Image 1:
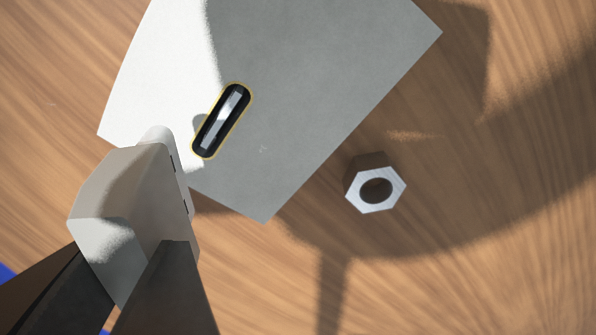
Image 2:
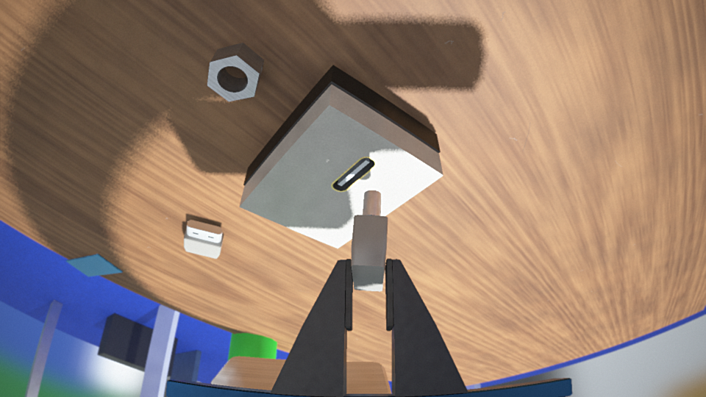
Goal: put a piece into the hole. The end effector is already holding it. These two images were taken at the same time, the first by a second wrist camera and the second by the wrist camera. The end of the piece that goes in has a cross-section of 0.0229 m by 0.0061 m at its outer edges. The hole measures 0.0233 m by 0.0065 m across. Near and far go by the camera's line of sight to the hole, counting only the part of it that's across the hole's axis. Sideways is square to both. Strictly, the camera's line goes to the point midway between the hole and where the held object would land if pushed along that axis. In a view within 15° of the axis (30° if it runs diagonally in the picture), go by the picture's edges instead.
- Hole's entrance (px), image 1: (219, 123)
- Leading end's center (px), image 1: (171, 175)
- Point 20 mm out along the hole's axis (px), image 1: (199, 171)
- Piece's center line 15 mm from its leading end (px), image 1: (150, 221)
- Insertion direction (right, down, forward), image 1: [-0.01, -0.58, 0.81]
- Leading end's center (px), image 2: (372, 207)
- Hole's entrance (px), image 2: (353, 175)
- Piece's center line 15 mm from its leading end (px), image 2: (370, 244)
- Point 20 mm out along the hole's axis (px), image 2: (352, 215)
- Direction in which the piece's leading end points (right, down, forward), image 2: [0.08, -0.83, 0.55]
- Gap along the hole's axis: 18 mm
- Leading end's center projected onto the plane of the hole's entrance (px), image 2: (371, 171)
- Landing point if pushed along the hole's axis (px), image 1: (192, 132)
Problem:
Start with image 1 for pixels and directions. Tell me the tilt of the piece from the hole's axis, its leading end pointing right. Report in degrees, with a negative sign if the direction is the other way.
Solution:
-1
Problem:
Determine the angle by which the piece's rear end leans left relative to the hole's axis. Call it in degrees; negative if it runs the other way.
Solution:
-1
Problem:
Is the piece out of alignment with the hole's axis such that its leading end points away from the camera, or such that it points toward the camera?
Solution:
Away
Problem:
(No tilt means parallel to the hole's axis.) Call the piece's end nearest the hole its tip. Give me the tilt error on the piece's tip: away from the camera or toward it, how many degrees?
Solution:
Away from the camera, 6°
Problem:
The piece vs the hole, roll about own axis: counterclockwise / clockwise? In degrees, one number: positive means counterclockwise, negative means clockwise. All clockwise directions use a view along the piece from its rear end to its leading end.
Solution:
+40
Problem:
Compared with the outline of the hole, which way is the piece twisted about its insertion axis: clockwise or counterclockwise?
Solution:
It's twisted counterclockwise.
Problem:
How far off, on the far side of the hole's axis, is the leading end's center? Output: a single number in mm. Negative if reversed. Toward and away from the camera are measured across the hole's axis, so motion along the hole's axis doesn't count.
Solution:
+6
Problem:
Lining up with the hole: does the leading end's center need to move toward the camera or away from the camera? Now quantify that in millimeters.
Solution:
6 mm toward
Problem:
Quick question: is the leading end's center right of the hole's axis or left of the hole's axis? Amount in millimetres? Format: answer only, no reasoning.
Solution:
5 mm left
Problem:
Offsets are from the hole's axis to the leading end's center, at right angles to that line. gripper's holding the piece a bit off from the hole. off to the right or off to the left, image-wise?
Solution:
to the left
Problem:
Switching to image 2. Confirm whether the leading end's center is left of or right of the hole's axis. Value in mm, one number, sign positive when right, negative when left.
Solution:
+7
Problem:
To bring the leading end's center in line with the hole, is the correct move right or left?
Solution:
Left
